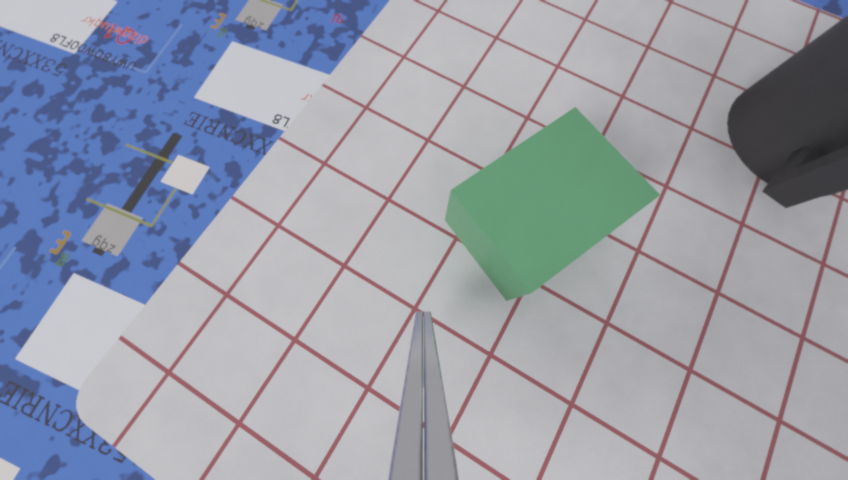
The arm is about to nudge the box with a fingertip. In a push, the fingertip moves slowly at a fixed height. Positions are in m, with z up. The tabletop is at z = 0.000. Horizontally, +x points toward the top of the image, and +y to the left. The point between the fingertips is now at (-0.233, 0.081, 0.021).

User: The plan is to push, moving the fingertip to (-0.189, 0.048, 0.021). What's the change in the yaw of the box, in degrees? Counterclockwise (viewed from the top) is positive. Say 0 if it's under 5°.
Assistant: -11
